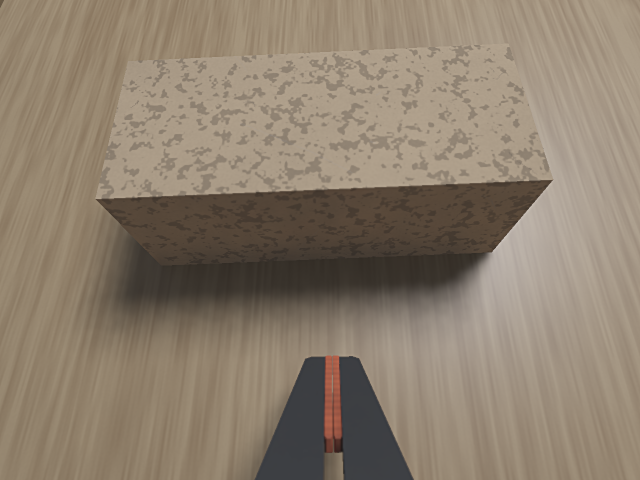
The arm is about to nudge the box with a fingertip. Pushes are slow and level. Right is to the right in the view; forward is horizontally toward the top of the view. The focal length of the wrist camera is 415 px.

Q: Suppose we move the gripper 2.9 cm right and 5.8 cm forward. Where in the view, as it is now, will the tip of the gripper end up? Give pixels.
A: (414, 187)

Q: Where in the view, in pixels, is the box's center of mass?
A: (321, 163)

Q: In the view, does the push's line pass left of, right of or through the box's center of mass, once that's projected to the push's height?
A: Right of it

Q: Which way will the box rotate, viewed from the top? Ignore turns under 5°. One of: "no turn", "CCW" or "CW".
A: CCW
